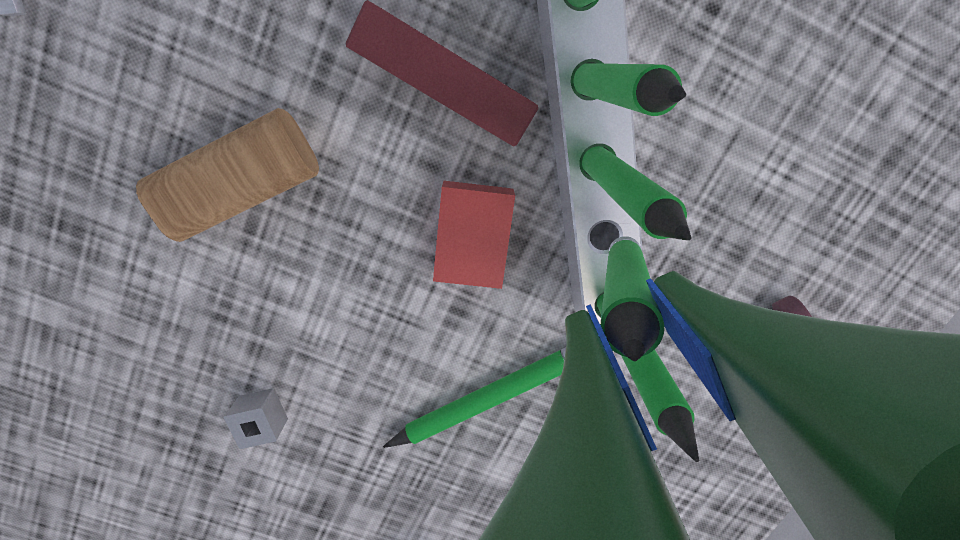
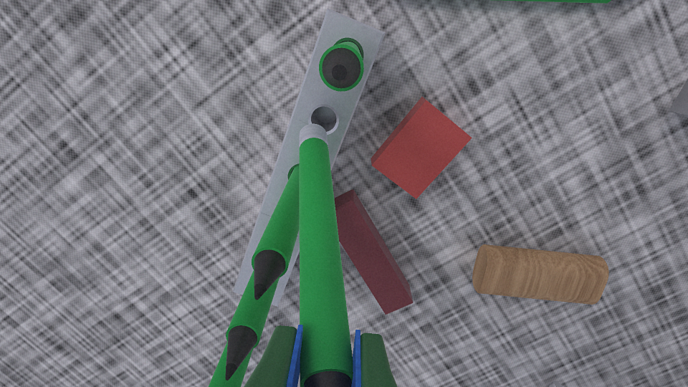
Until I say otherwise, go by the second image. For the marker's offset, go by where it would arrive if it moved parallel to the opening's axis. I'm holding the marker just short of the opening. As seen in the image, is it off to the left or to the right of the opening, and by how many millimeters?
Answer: To the left, 2.8 mm
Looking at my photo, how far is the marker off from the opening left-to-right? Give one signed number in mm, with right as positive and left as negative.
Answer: -2.8 mm
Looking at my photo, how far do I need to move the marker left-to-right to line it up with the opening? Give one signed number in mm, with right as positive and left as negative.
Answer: +2.8 mm
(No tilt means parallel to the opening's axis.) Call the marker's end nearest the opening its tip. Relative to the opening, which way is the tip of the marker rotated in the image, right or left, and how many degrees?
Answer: Left, 7 degrees
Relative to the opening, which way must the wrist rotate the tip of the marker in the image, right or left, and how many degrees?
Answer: Right, 7 degrees
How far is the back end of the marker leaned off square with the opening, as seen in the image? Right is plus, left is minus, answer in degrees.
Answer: 7°
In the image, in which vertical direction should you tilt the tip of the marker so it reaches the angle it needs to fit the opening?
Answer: Down
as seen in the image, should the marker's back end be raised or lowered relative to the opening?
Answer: it should be raised.
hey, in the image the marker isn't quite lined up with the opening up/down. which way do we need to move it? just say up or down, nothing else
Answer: up
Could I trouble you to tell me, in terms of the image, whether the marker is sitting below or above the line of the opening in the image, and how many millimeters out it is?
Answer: Below, 1.5 mm
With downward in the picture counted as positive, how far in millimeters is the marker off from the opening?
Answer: +1.5 mm
